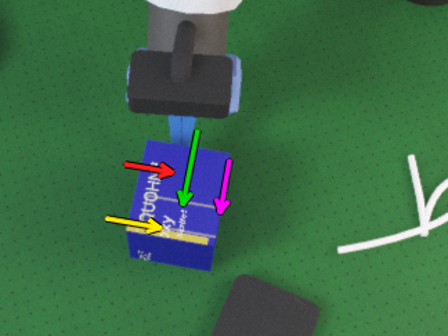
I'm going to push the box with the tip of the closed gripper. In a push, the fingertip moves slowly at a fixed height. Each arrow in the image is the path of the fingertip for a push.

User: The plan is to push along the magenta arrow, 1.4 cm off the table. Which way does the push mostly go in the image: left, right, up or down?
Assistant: down

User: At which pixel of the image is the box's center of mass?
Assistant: (179, 206)

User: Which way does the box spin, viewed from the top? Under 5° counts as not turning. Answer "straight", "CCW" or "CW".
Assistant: CW
